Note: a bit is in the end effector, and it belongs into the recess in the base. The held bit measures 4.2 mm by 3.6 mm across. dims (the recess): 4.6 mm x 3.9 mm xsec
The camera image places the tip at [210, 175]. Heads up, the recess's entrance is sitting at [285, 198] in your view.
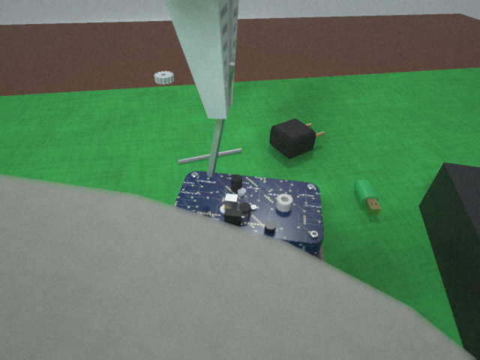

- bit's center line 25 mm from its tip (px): [217, 137]
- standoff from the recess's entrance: 8.9 mm
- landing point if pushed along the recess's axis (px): [211, 187]
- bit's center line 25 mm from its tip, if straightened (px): [208, 136]

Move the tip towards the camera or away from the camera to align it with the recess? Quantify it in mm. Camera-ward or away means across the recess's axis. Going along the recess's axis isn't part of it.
6.2 mm towards

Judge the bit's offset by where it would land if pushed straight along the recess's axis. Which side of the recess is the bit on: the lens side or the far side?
the far side

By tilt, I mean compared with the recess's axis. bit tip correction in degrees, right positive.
10

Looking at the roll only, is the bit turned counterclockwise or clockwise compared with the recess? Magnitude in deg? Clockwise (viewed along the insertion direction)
Hard to tell from this view: somewhere between 17 degrees clockwise and 27 degrees counterclockwise. I'd look again from closer, or from another side.

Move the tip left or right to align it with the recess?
right

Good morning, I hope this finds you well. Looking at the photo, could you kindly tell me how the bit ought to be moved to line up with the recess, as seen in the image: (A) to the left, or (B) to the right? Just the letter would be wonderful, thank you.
B
